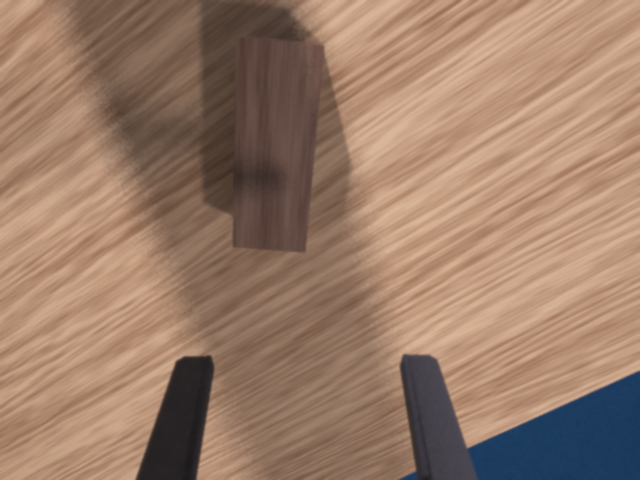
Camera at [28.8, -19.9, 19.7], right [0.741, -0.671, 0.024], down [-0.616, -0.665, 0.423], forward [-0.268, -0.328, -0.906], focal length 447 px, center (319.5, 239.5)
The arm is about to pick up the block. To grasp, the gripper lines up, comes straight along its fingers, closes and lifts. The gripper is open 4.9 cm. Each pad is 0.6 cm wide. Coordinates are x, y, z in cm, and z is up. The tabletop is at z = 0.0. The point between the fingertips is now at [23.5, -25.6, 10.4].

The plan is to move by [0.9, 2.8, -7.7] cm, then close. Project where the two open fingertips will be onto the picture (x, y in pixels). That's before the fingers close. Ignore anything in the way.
[212, 174] and [337, 175]

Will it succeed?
Yes.
